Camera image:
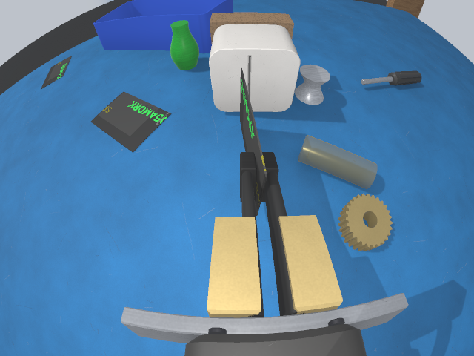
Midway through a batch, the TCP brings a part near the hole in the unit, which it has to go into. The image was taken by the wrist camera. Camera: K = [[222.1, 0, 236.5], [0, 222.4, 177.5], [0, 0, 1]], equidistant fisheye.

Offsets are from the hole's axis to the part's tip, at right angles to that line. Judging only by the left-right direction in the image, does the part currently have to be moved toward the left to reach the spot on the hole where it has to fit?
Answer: No
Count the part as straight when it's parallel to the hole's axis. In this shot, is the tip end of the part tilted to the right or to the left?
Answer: It's tilted to the left.
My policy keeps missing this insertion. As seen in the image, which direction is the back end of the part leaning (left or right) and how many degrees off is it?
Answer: Right, 7 degrees
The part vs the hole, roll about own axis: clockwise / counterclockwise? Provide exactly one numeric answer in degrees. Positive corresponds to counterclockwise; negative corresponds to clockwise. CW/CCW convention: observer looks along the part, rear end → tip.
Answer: -1
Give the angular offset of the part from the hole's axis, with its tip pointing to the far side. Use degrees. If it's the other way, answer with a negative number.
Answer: -1
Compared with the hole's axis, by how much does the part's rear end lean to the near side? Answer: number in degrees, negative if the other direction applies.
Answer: -1
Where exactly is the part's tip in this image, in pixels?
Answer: [240, 96]
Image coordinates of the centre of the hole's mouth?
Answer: [249, 84]
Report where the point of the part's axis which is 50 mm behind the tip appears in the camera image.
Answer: [251, 148]
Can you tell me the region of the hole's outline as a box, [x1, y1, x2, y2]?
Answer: [247, 56, 250, 107]
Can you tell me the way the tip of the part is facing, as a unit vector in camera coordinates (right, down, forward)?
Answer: [-0.12, -0.87, 0.47]
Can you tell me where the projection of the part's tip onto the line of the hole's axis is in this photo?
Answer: [249, 96]
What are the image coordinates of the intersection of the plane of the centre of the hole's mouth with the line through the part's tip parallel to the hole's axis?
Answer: [240, 83]
